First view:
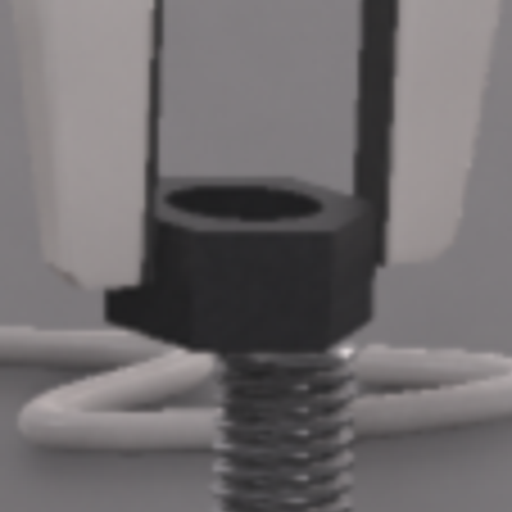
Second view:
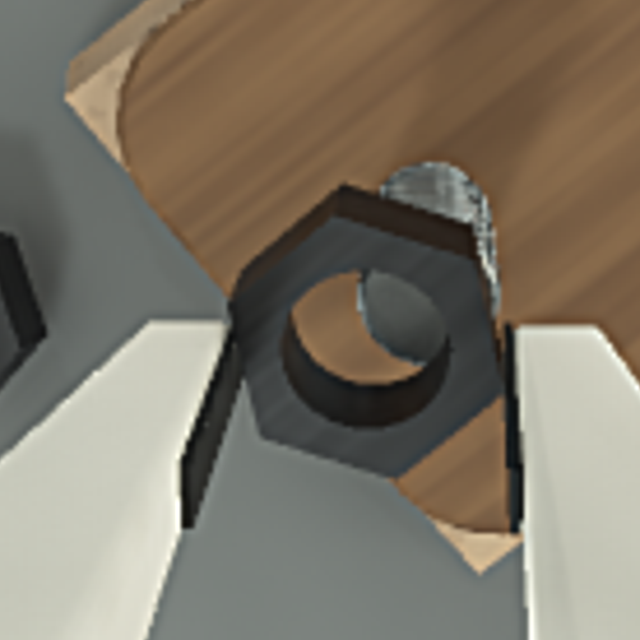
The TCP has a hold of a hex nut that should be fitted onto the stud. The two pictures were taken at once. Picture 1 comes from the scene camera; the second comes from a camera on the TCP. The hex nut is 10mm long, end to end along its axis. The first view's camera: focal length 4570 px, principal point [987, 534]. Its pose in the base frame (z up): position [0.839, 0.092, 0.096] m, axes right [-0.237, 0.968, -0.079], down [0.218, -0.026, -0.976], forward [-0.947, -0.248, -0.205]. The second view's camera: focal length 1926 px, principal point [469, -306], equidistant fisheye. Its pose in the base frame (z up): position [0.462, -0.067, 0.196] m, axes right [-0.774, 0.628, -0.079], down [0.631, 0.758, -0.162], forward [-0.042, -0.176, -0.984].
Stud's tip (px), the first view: [286, 341]
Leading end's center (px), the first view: [239, 323]
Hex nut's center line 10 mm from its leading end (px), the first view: [243, 205]
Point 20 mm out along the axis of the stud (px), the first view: [295, 102]
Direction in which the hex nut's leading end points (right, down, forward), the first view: [-0.08, 0.95, 0.28]
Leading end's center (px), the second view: [372, 309]
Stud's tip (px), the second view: [429, 301]
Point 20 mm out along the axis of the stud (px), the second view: [428, 374]
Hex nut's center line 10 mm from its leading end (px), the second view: [365, 350]
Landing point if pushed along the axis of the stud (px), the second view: [372, 303]
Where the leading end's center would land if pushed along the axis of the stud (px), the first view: [238, 345]
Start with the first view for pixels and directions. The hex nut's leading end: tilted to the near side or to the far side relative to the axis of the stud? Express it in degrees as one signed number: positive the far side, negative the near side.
3
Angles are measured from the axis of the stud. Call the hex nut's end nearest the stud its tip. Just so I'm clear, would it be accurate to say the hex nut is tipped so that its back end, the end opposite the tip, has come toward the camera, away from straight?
Yes
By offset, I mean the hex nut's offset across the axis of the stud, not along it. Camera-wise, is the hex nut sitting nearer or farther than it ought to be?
nearer
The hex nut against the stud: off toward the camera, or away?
toward the camera
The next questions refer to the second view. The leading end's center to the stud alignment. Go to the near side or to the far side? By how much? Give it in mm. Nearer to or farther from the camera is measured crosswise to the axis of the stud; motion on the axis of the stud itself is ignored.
1 mm to the near side
